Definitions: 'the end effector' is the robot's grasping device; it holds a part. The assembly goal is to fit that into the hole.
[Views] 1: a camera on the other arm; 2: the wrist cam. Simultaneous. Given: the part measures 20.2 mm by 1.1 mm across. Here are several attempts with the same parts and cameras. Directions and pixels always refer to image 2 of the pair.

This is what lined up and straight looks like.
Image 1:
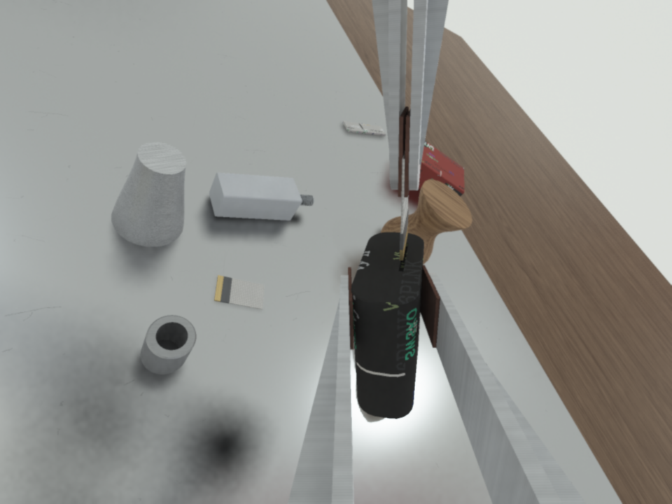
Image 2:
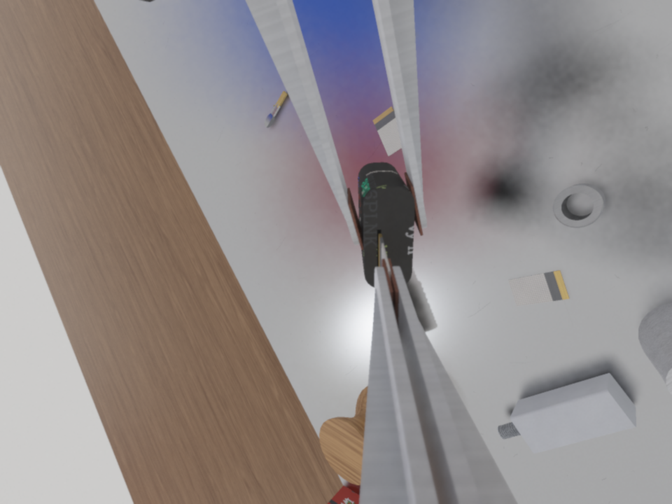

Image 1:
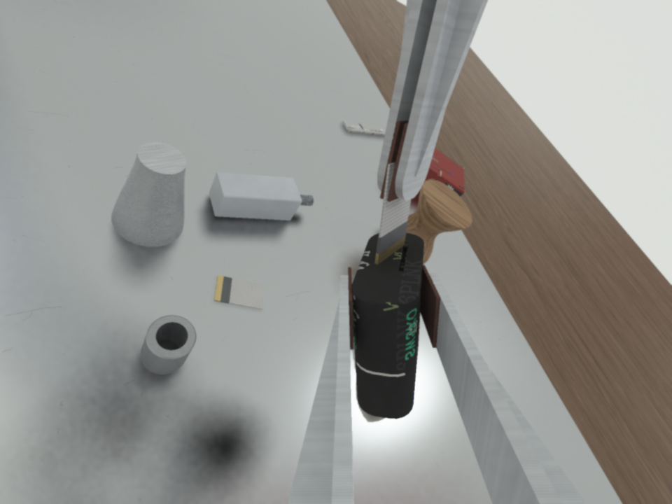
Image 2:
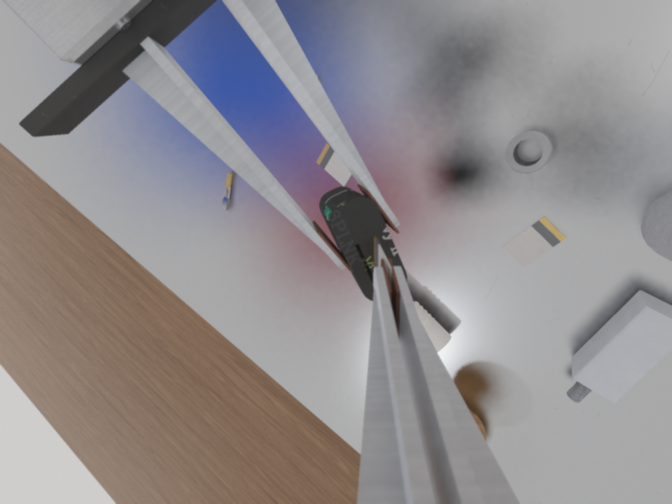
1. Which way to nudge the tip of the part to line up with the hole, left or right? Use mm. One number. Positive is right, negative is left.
-3.7
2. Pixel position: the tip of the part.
[375, 258]
